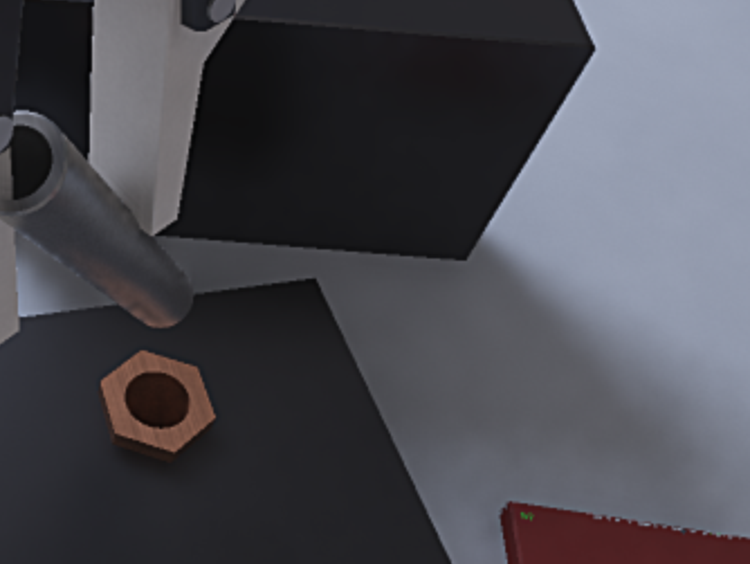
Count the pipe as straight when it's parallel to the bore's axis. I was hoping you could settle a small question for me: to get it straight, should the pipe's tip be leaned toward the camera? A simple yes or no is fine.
Yes
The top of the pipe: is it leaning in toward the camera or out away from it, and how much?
In toward the camera, 31 degrees
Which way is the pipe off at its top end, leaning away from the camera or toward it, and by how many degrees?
Toward the camera, 31°
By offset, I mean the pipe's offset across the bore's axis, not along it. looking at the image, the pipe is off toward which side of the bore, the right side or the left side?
the left side
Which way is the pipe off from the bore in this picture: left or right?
left
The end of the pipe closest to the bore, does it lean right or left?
It leans right.
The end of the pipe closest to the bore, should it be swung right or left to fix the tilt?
It should be swung left.
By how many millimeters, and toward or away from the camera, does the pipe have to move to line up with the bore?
2.8 mm toward the camera.
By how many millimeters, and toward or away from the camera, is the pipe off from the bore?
2.8 mm away from the camera.
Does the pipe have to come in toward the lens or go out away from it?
in
